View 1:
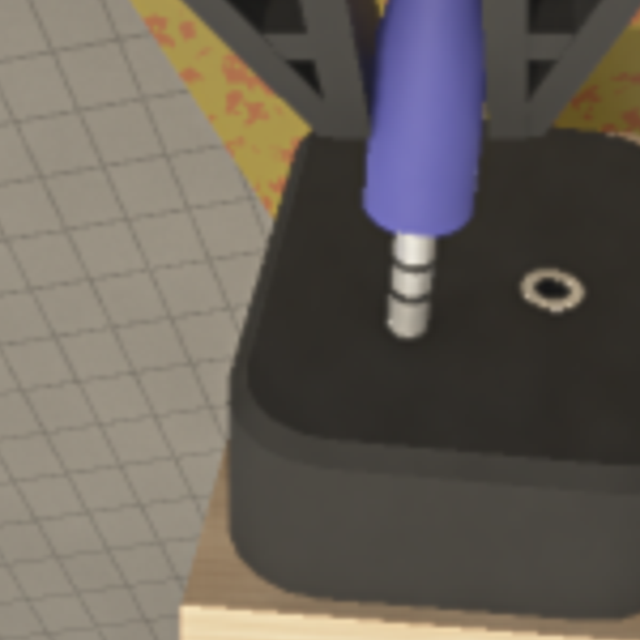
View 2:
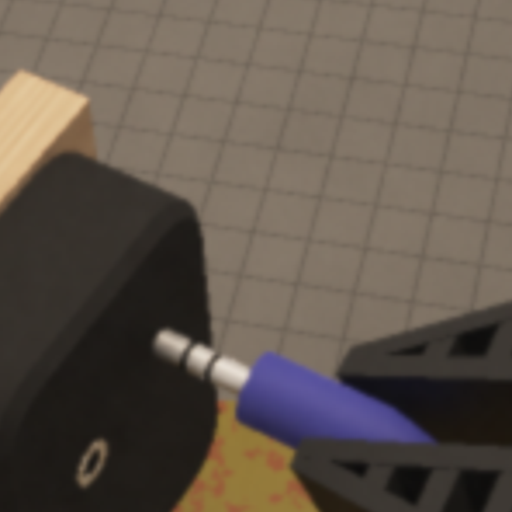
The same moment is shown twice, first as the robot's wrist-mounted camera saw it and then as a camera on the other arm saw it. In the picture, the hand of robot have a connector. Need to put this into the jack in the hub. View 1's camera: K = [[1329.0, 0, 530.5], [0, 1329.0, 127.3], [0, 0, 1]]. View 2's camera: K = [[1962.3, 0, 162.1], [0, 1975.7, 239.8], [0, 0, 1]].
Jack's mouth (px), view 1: [552, 289]
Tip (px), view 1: [407, 328]
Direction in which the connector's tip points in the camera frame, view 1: [-0.12, 0.85, 0.52]
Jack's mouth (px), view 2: [92, 463]
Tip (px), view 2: [158, 341]
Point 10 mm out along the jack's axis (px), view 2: [159, 497]
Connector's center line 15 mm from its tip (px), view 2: [262, 391]
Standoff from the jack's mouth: 2 mm
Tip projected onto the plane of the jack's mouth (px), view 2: [146, 335]
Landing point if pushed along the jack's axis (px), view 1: [406, 342]
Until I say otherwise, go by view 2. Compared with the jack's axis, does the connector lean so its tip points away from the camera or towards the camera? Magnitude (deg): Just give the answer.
0°
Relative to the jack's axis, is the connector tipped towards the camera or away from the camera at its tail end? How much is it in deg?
0°
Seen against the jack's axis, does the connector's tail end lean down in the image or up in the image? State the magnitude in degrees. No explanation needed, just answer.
0°
